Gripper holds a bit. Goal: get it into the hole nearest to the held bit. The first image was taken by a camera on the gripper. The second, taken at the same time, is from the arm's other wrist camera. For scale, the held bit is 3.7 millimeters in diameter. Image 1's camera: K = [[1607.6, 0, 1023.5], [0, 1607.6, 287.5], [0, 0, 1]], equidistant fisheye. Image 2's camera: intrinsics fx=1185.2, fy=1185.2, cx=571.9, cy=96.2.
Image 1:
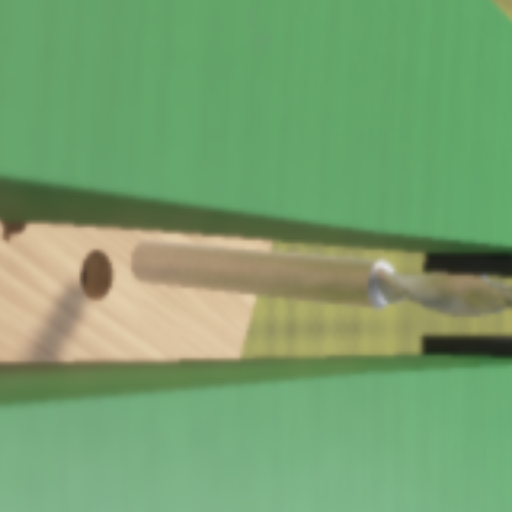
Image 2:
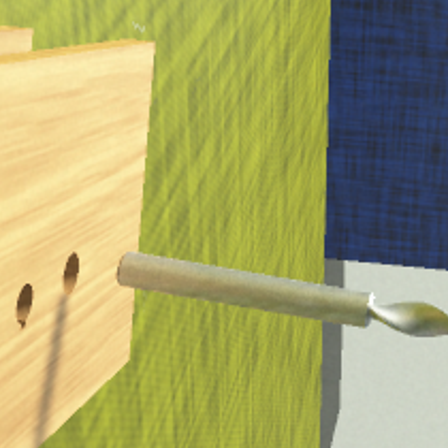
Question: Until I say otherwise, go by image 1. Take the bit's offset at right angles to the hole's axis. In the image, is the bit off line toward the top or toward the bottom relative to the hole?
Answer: Toward the top

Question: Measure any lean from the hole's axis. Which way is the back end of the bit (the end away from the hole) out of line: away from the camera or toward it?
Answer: Toward it

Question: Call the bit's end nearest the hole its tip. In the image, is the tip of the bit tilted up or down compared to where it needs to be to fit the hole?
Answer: up
